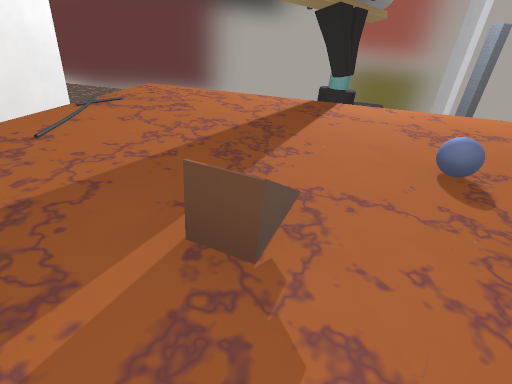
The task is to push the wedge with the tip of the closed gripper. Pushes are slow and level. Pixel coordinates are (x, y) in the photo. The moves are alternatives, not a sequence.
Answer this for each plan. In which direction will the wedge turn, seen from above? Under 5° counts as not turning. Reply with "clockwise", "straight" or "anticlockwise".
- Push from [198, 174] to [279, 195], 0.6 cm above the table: clockwise
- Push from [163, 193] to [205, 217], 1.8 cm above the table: anticlockwise
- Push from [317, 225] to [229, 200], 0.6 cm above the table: anticlockwise
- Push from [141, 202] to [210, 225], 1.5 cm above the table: anticlockwise
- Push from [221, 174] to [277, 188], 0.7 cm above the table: clockwise
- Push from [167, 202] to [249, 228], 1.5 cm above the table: anticlockwise
